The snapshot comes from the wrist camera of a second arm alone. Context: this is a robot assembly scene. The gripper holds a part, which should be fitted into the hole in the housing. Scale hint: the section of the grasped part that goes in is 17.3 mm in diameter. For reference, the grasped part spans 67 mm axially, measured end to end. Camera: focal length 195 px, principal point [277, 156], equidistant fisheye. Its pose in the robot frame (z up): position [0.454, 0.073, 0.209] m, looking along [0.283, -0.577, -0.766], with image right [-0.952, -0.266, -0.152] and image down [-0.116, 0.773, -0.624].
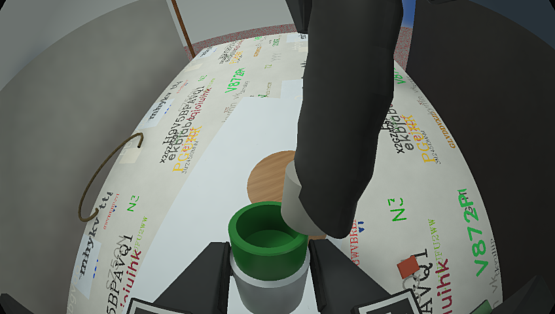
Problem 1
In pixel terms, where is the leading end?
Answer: [310, 214]

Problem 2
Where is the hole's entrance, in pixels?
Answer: [268, 223]

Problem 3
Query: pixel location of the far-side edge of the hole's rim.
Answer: [272, 204]

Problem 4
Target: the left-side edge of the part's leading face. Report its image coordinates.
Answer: [282, 211]

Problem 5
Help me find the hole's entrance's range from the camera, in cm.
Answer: 5.5 cm

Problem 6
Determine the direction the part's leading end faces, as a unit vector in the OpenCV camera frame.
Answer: [-0.08, 0.90, 0.43]

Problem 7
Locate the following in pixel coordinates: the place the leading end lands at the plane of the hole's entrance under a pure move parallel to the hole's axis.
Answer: [310, 217]

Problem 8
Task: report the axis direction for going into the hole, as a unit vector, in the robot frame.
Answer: [0.00, 0.50, -0.87]

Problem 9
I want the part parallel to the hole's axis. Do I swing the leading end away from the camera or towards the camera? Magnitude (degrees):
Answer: Towards, 3.2°

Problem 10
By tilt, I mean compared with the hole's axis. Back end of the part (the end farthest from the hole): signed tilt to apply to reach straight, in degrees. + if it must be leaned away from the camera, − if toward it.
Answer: 3.2°

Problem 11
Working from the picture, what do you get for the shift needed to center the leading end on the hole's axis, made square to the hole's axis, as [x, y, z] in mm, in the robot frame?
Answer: [10.5, 5.2, 3.0]

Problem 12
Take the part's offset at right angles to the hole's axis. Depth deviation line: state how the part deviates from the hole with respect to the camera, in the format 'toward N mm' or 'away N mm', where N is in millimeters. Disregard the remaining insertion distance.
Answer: away 3.5 mm

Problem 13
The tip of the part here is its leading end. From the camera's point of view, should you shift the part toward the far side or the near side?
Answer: The near side
